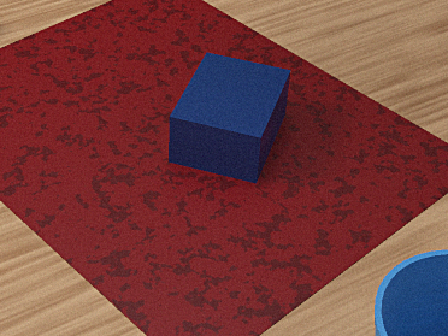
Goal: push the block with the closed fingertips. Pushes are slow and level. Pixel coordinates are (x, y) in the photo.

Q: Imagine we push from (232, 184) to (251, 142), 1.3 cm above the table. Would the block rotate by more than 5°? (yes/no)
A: yes
